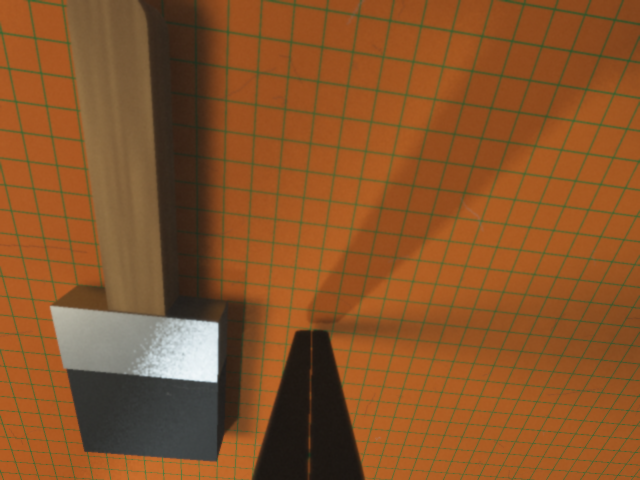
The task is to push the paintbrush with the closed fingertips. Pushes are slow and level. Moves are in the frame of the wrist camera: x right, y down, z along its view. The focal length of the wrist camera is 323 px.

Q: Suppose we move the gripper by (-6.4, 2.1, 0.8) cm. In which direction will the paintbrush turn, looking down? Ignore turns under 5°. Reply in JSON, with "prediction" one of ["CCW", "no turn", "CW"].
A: {"prediction": "CW"}

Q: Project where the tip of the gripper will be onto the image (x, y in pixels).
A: (149, 384)
